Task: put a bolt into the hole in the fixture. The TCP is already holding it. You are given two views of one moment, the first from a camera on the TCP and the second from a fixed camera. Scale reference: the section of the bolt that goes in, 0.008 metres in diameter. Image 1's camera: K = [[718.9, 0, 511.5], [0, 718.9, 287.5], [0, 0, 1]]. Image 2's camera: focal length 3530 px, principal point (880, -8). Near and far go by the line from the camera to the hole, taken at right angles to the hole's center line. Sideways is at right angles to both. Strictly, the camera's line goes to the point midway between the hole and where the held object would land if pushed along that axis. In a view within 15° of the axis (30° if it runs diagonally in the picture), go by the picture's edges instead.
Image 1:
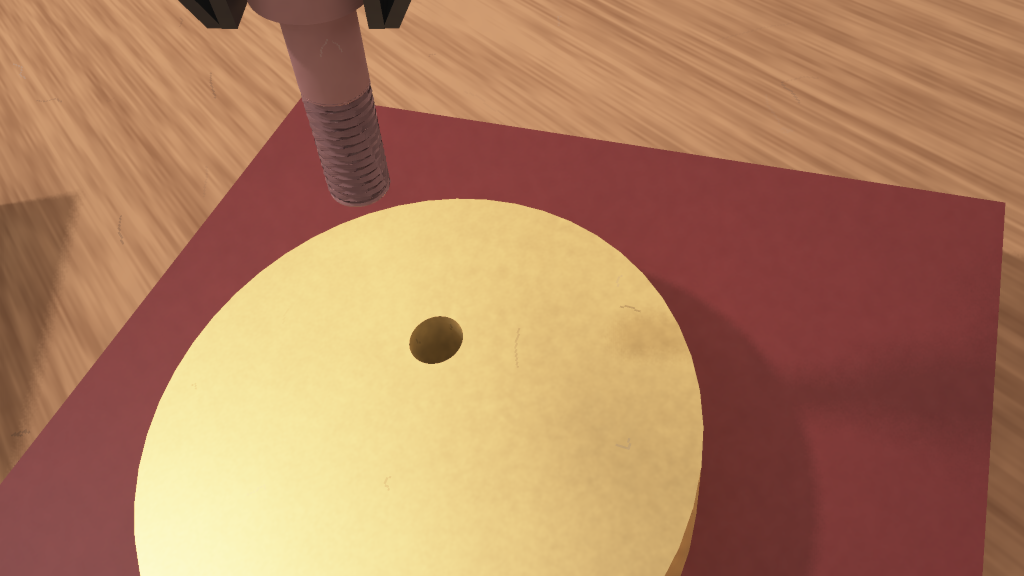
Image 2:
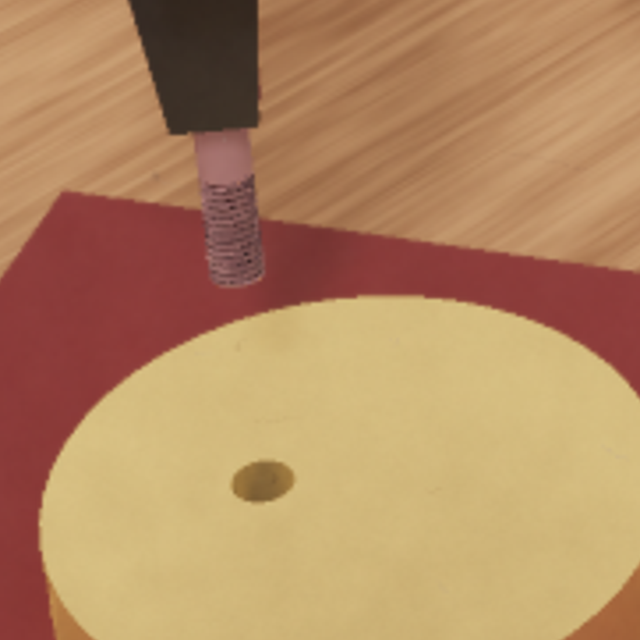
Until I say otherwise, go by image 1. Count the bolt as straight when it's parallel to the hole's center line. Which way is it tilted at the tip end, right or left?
left

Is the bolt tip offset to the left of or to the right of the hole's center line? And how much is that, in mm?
right, 0.1 mm

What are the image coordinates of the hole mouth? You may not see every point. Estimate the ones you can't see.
(436, 339)

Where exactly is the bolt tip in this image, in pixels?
(359, 186)

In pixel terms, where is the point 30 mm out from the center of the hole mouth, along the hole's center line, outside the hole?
(380, 228)

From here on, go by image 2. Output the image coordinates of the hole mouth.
(263, 481)

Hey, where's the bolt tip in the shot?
(237, 275)

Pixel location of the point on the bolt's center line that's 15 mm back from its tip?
(226, 181)

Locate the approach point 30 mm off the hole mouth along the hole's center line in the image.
(244, 321)

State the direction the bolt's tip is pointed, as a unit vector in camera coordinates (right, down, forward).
[0.03, 0.92, 0.40]

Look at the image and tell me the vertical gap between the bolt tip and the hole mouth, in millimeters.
38.3 mm

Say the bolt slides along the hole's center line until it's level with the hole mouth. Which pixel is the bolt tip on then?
(261, 481)

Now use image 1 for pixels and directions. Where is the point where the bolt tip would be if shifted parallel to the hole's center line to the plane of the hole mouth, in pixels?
(436, 338)
